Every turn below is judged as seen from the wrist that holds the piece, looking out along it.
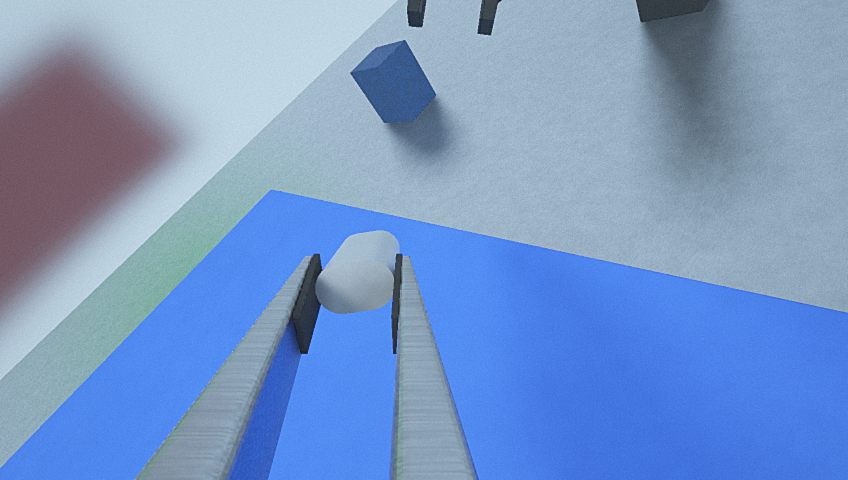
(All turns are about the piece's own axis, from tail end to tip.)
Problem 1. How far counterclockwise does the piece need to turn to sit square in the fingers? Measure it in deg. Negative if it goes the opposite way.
-8.6

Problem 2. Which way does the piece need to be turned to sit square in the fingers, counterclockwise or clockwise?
clockwise
